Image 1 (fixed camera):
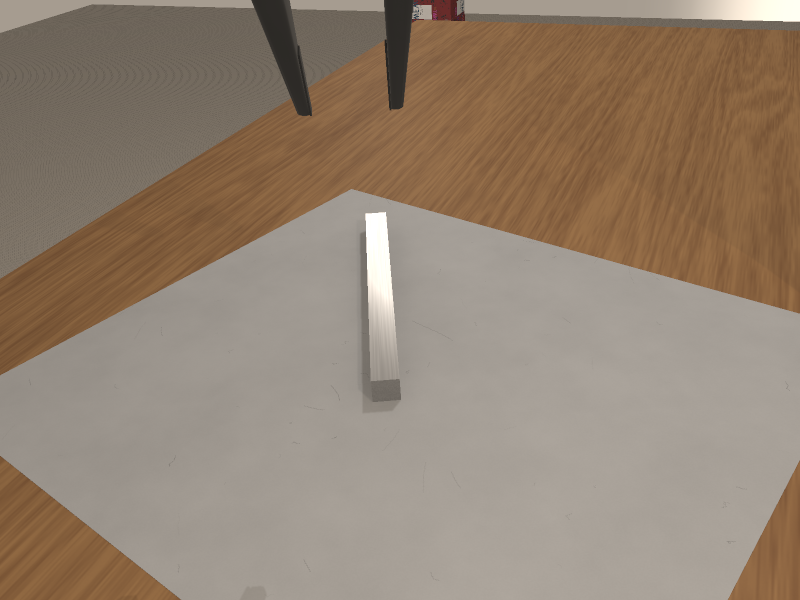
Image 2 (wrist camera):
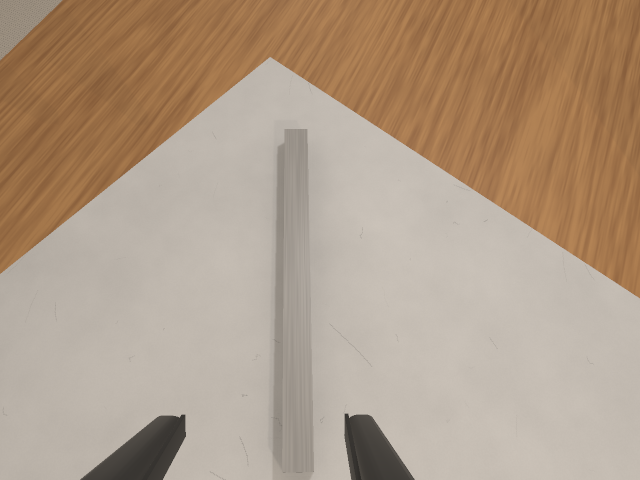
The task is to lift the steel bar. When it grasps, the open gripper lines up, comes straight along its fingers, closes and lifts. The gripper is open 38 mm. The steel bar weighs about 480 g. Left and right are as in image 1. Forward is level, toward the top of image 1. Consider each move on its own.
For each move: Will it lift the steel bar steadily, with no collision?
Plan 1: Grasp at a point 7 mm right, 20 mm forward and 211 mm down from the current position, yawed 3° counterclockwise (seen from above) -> No
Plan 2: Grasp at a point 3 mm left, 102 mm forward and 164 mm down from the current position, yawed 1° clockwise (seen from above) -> Yes
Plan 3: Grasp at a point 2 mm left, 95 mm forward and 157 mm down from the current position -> No
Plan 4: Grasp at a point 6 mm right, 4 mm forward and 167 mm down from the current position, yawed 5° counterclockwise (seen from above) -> No
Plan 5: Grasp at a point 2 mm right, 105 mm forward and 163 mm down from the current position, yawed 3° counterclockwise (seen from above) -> Yes
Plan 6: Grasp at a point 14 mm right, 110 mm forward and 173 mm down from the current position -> No
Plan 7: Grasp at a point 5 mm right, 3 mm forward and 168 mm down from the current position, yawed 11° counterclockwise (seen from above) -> No
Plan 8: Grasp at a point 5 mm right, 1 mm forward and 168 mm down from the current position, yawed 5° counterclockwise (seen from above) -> No
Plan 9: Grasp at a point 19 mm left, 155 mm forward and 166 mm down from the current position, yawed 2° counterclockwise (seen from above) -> No
